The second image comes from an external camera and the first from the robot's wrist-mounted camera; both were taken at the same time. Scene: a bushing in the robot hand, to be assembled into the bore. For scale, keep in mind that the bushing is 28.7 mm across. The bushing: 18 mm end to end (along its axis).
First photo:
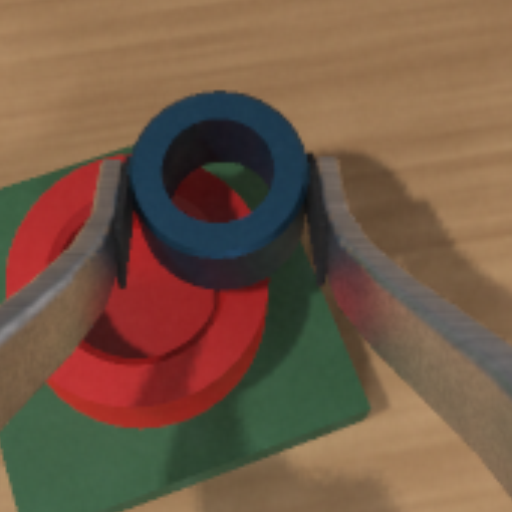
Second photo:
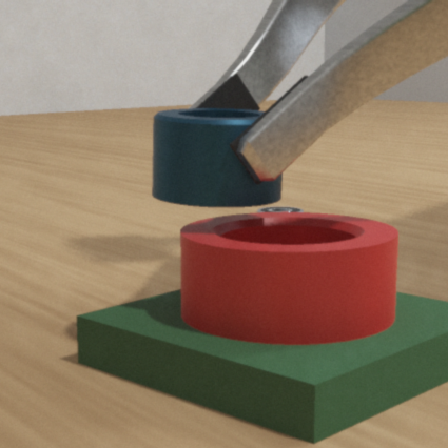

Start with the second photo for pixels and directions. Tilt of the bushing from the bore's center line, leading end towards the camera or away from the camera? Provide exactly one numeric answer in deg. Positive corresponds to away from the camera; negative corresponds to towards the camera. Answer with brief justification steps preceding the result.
Leading end at [216, 195]
10 mm back along its center line: [217, 150]
If it were straight, that would be at [216, 150]
The difference has a component of 0.1 px towards the camera
At about 0.5 px/mm, that's 0.1 / 0.5 = 0.2 mm
Its back end leans asin(0.2 / 10) = 1° that way, so its leading end points away from the camera
Final answer: +1
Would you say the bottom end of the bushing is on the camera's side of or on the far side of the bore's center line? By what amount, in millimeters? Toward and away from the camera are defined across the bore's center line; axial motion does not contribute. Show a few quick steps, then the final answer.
The second photo: leading end at [216, 195], bore at [287, 229]
The first photo: leading end at [222, 209], bore at [137, 273]
Let g be the gap along the axis, d the offset away from the second photo's camera, and s the offset to the right in the second photo
s ≈ -15.5 mm
In the second photo it looks 7.5 mm out along the axis: 0.98 g + 0.18 d + 0.01 s = 7.5
In the first photo it looks 16.8 mm across the axis (right is positive): 0.72 d - 0.69 s = 16.8
Solving: g = 6.3 mm, d = 8.5 mm
Final answer: far side, 8.5 mm
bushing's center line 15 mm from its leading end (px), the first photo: [218, 176]
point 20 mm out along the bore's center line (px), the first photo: [127, 233]
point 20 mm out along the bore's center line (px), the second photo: [289, 135]
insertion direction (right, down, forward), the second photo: [0.02, 0.97, 0.24]
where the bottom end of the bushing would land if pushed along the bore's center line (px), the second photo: [216, 223]
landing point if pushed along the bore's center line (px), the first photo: [222, 222]
